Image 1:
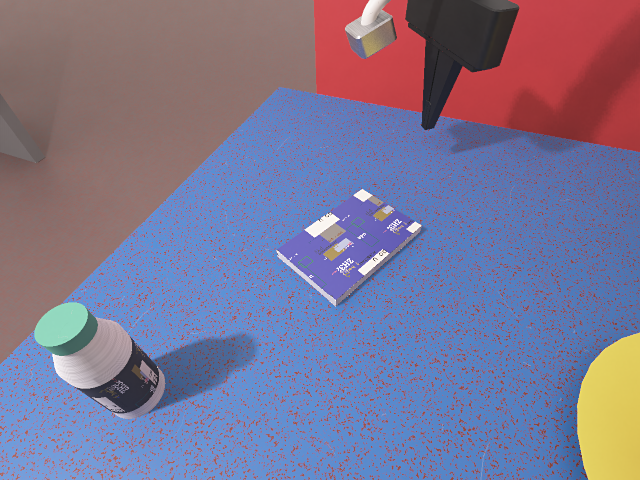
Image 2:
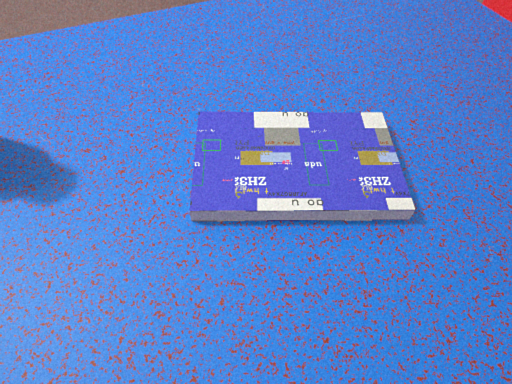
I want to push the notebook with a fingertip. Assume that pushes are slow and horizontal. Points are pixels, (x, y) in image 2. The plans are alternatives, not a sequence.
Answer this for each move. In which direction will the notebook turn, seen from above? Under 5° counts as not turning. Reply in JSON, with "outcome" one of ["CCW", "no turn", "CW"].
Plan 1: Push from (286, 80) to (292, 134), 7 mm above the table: {"outcome": "no turn"}
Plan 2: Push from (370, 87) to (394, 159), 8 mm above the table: {"outcome": "CW"}
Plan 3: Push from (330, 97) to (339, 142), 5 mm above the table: {"outcome": "CW"}
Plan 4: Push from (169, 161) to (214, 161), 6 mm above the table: {"outcome": "no turn"}
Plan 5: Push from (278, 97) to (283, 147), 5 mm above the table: {"outcome": "CCW"}
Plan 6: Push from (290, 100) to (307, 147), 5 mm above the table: {"outcome": "CW"}
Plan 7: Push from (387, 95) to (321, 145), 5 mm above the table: {"outcome": "CW"}
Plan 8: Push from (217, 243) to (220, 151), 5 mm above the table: {"outcome": "CW"}
